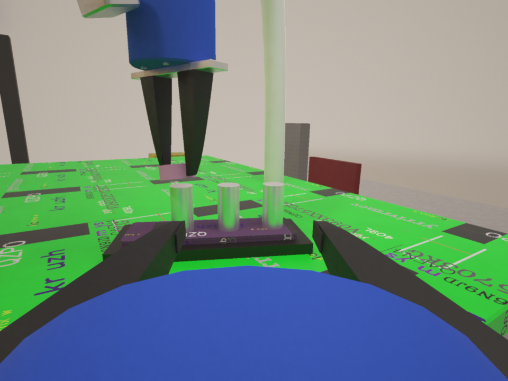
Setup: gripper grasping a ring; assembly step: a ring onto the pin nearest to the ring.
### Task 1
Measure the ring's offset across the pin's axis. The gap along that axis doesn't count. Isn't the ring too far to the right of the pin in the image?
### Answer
No

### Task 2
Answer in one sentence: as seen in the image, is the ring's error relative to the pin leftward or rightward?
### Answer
Its error is leftward.

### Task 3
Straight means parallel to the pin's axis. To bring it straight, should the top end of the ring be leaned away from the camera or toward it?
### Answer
Lean it 11 degrees toward the camera.

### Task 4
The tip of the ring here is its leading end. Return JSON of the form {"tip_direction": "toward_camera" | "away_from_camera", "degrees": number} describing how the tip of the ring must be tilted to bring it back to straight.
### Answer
{"tip_direction": "away_from_camera", "degrees": 11}

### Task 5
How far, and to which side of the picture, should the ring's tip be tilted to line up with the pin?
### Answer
4° to the left

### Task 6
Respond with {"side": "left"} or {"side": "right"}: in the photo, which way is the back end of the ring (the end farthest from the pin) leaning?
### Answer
{"side": "left"}

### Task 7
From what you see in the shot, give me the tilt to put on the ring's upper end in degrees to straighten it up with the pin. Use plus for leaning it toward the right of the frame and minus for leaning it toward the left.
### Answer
4°
